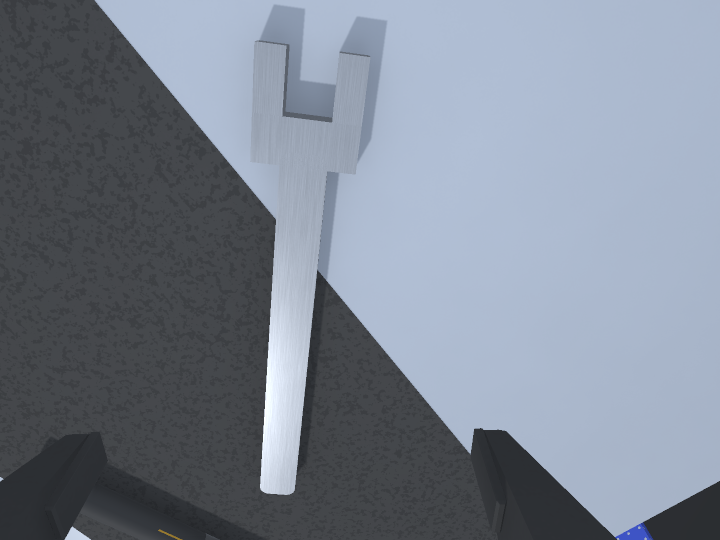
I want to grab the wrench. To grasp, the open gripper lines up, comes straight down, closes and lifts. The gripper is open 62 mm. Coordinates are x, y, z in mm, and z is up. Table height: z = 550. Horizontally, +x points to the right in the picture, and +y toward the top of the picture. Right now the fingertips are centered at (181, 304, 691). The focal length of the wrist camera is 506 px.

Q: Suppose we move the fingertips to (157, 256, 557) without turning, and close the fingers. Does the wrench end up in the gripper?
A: Yes.

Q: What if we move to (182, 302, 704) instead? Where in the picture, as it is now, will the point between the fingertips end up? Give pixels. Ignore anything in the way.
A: (284, 518)

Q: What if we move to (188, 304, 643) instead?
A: (335, 303)

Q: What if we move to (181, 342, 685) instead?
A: (277, 217)

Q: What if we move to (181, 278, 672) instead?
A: (305, 467)

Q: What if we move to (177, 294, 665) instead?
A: (284, 389)

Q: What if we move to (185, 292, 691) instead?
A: (312, 491)

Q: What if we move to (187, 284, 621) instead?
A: (333, 323)
